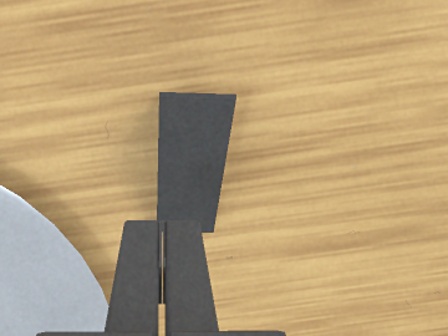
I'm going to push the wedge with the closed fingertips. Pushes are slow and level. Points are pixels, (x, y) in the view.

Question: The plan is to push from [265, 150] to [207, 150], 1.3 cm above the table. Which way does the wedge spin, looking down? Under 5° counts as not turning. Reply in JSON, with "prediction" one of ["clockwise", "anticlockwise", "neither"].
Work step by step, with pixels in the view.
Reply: In the view, it goes mostly left.
The center of mass is at [190, 149].
The push's line passes through the center of mass.
Pushing left, through the center of mass, slides it with almost no turn.
Answer: {"prediction": "neither"}
